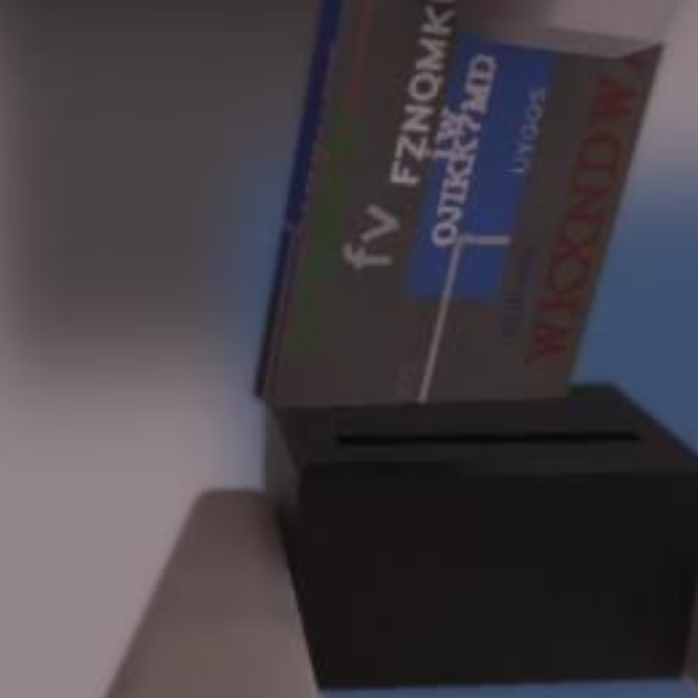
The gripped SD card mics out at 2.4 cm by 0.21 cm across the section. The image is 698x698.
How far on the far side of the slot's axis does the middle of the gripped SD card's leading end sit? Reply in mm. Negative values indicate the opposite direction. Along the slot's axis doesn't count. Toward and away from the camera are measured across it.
-18.1
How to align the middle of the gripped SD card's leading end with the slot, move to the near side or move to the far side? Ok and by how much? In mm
18.1 mm to the far side
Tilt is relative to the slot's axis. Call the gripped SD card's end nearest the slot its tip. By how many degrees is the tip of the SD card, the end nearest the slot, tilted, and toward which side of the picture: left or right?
8.6° to the left
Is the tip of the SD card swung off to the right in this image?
No.
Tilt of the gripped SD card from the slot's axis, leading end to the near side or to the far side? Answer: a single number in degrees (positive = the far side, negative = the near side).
1.3
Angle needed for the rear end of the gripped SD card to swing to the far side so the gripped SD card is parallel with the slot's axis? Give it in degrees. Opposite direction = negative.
1.3
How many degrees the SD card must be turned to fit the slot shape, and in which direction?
23.0° clockwise
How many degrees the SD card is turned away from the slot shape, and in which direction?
23.0° counterclockwise
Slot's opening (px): [488, 438]
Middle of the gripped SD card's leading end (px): [417, 397]
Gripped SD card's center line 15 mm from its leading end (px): [470, 168]
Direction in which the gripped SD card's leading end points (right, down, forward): [-0.16, 0.89, 0.42]
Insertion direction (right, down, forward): [-0.02, 0.93, 0.38]
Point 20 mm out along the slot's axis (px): [512, 180]
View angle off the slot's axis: 71.8°
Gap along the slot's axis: 8.4 mm
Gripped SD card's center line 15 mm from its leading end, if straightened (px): [434, 163]
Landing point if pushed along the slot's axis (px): [409, 517]
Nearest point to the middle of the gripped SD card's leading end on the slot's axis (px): [498, 334]
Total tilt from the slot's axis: 8.7°
